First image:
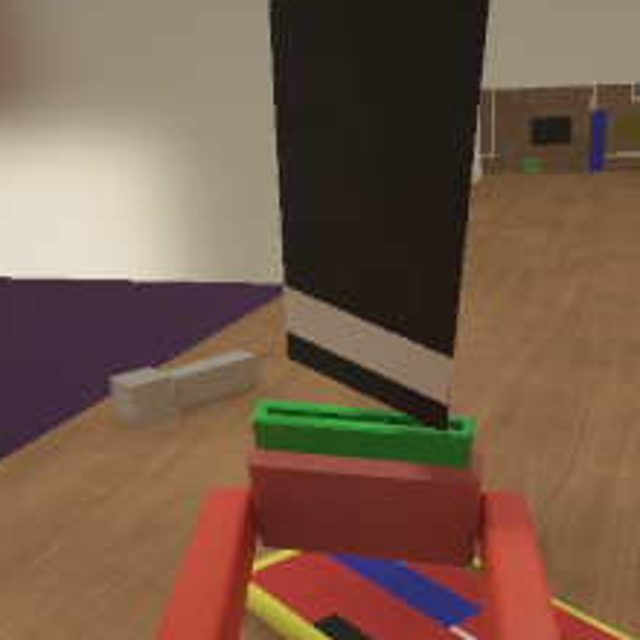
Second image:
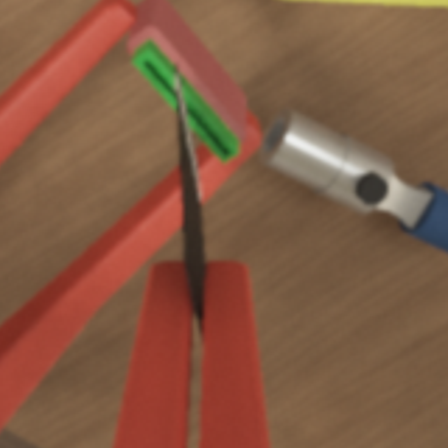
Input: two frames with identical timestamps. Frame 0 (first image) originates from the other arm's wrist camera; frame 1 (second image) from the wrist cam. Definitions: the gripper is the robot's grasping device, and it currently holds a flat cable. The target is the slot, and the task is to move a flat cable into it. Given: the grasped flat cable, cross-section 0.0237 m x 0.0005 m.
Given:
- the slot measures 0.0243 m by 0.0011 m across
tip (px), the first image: (363, 393)
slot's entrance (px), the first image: (363, 417)
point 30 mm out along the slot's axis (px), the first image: (352, 183)
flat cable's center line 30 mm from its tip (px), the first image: (368, 138)
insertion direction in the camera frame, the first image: [0.00, 0.67, 0.74]
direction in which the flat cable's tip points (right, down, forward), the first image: [-0.05, 0.71, 0.70]
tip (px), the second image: (187, 121)
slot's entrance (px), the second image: (187, 110)
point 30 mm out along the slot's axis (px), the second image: (180, 203)
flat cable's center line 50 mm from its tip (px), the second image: (199, 302)
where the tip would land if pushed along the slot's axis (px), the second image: (188, 111)
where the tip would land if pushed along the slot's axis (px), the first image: (364, 417)
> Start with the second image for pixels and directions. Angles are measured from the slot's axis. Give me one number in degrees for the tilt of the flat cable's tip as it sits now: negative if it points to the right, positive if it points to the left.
+4°
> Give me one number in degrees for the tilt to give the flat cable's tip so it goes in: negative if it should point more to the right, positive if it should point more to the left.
-4°
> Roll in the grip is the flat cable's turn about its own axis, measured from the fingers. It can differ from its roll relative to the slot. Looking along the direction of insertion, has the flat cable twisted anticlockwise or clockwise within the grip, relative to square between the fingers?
anticlockwise
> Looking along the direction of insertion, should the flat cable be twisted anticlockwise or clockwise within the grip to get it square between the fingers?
clockwise
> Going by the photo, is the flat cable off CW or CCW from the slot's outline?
It's off 29° CW.
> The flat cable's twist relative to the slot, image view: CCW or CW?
CW
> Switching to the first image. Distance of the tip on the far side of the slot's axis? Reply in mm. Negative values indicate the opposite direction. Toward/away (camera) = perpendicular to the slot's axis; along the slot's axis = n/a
0
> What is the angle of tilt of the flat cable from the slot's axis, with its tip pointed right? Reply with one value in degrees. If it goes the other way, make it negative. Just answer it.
-3
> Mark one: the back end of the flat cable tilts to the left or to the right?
right
